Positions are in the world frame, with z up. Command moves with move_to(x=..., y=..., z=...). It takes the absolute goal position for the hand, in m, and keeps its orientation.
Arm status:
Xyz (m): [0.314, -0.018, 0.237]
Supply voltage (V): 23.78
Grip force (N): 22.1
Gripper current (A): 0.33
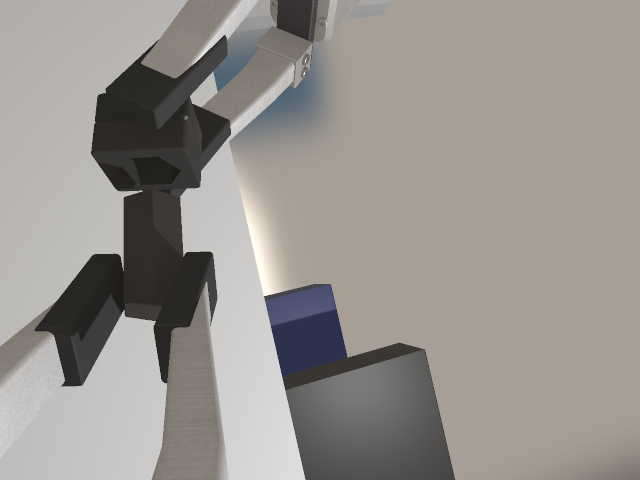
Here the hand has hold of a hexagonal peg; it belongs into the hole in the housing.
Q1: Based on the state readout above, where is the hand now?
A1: [0.314, -0.018, 0.237]
